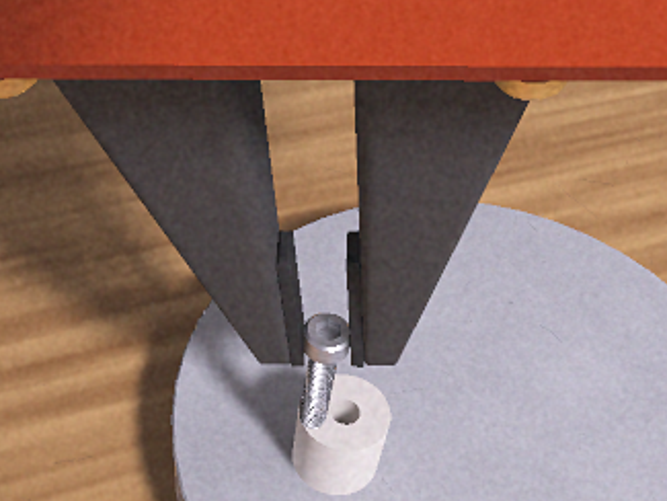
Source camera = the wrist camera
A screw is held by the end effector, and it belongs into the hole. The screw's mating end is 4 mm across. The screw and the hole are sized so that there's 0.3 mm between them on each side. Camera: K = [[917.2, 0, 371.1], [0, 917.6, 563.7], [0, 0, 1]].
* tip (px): [312, 418]
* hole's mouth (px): [345, 411]
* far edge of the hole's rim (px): [347, 399]
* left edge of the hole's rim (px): [330, 408]
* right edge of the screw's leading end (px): [325, 421]
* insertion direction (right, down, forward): [-0.15, 0.44, 0.89]
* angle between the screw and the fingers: 10.1 degrees
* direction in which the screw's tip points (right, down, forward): [-0.16, 0.42, 0.89]
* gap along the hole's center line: 1.6 mm
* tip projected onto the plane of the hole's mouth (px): [311, 424]
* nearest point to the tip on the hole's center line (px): [346, 405]

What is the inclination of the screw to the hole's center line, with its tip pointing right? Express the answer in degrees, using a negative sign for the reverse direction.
-0.5

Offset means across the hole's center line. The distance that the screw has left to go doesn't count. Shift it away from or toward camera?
Away

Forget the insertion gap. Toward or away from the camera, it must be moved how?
Away from the camera

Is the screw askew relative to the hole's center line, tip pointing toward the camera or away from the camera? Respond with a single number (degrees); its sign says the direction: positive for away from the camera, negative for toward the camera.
1.2
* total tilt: 1.3 degrees
